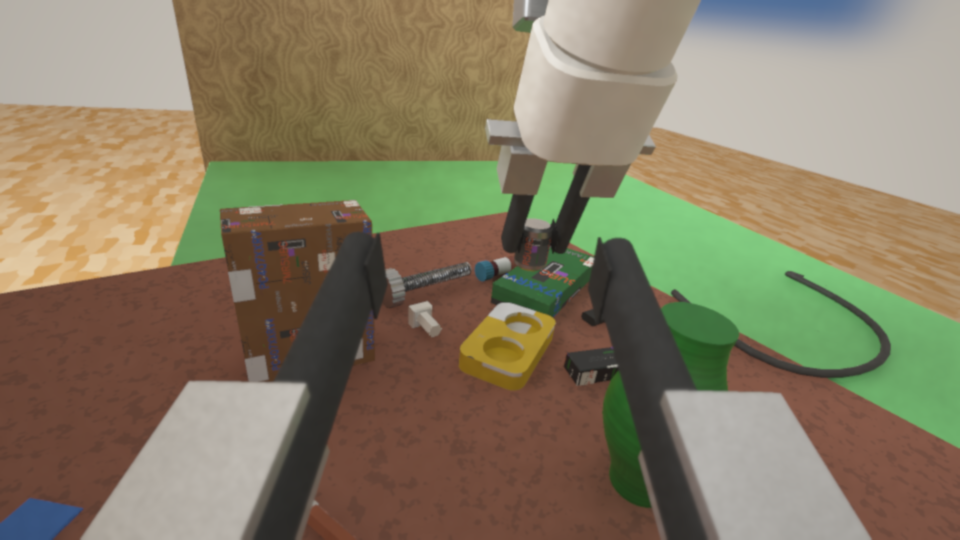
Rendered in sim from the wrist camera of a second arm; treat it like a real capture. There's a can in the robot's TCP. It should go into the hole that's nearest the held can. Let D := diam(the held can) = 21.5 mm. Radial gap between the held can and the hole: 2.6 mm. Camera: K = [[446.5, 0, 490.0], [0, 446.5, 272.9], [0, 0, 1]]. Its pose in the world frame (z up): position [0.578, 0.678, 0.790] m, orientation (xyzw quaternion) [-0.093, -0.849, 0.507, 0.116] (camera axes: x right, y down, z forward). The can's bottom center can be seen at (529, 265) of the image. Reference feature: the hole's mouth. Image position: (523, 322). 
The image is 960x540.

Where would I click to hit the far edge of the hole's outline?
(525, 312)

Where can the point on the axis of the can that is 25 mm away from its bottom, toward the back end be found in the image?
(535, 229)

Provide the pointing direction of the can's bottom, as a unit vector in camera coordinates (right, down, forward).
[-0.10, 0.88, 0.46]

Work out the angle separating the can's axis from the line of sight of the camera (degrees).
64.4°

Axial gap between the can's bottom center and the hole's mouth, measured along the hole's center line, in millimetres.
44.7 mm

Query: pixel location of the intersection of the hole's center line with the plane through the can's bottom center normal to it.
(532, 265)

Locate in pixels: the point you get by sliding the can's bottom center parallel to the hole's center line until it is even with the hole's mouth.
(520, 321)

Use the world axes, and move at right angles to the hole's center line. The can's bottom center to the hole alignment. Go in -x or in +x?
-x

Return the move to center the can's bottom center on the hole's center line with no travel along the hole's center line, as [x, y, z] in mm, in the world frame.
[-1.8, 1.1, 0.0]

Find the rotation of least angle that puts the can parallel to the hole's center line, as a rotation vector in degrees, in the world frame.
[0, 0, 0]

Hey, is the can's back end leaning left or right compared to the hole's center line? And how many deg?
right, 0.1°

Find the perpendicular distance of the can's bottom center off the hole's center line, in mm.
2.1 mm
